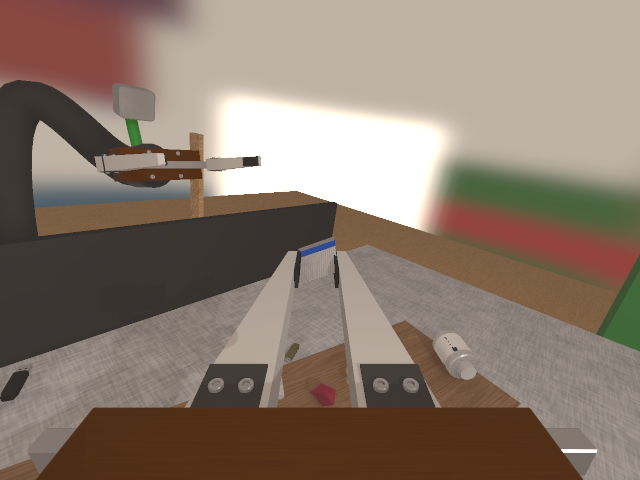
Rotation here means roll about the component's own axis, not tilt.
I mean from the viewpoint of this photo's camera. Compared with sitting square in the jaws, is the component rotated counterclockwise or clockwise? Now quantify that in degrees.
counterclockwise, 23 deg
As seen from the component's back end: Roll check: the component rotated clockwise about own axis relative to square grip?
no
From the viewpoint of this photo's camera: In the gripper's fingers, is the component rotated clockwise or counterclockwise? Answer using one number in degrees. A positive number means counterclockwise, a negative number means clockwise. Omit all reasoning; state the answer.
23
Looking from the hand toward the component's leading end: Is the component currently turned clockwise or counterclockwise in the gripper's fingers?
counterclockwise
